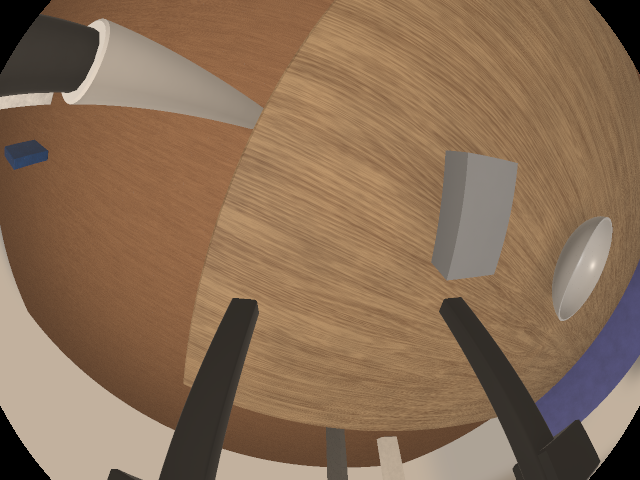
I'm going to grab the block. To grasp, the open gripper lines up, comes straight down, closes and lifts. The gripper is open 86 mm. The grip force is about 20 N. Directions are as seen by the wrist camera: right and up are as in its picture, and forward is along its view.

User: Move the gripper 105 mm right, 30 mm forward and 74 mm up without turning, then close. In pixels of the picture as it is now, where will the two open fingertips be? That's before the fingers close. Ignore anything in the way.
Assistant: (441, 170) and (521, 187)

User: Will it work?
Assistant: Yes.
